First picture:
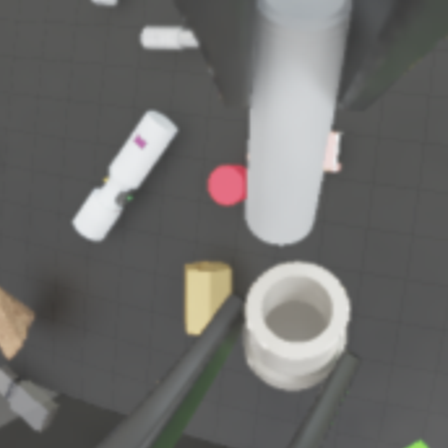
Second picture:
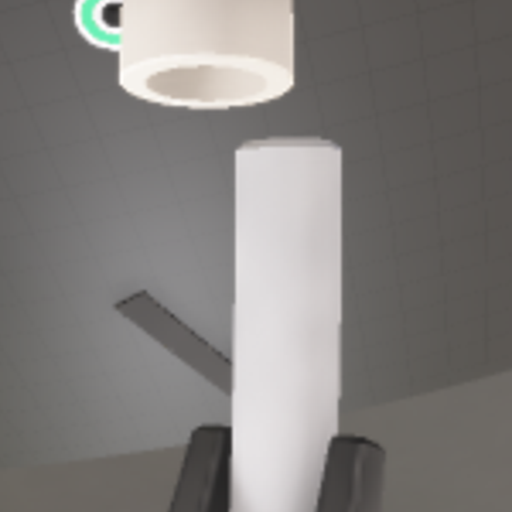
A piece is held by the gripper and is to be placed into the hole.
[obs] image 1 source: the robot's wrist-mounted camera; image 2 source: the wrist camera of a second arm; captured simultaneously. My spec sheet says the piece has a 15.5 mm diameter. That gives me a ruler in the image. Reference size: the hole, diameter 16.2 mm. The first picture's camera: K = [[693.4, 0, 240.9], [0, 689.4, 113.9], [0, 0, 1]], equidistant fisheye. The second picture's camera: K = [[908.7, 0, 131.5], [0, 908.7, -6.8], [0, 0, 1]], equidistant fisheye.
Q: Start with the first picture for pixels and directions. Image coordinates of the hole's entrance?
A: x=297, y=308
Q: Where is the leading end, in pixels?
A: x=279, y=218
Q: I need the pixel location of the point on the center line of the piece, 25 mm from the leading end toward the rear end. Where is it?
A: x=287, y=151
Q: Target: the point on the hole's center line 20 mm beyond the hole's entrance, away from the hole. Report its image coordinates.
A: x=301, y=279
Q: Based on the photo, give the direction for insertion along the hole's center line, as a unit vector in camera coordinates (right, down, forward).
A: [0.04, 0.55, 0.84]
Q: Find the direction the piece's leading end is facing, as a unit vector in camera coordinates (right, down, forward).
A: [-0.02, 0.65, 0.76]
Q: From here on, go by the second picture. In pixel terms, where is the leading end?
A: x=288, y=142
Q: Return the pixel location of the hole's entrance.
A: x=206, y=84
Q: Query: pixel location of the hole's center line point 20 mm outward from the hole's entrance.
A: x=204, y=238
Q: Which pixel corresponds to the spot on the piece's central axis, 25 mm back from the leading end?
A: x=287, y=311
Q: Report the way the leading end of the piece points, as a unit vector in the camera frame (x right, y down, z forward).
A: [0.02, -0.97, 0.24]
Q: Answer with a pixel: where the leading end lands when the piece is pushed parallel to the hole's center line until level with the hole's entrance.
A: x=288, y=119
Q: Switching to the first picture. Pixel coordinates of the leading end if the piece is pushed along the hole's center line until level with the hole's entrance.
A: x=279, y=224
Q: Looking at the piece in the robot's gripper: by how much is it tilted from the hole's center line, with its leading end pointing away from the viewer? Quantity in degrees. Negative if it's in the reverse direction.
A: -8
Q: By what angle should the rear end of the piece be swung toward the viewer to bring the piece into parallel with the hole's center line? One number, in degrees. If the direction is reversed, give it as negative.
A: 8
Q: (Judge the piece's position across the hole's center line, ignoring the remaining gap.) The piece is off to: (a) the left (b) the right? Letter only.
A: a
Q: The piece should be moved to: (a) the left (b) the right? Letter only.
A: b
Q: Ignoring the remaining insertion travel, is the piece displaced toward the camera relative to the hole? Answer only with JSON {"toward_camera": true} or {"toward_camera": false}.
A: {"toward_camera": false}
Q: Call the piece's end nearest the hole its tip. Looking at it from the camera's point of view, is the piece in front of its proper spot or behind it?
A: behind
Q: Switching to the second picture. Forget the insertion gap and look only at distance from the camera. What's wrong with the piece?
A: Too far from the camera.
